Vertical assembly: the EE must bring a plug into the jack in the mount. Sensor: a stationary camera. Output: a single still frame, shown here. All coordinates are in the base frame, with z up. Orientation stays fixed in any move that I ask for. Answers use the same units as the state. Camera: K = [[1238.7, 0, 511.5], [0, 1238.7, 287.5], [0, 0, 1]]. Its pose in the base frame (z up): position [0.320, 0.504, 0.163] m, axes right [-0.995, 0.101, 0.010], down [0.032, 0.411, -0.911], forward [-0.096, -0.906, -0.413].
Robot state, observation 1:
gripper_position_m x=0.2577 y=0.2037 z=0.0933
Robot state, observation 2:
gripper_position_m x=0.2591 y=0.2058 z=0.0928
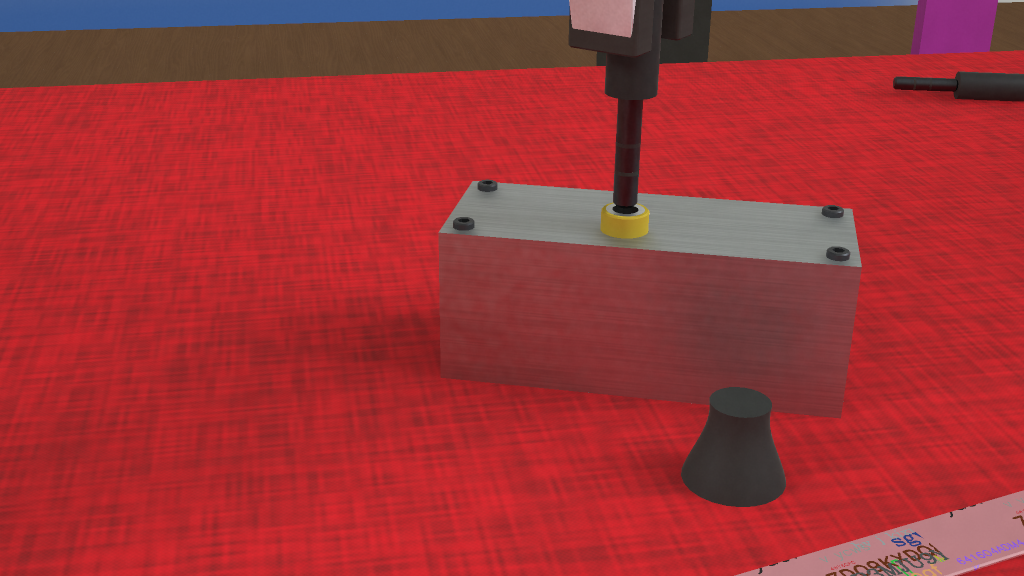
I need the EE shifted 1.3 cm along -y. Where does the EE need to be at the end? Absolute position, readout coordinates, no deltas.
x=0.2591 y=0.1928 z=0.0928
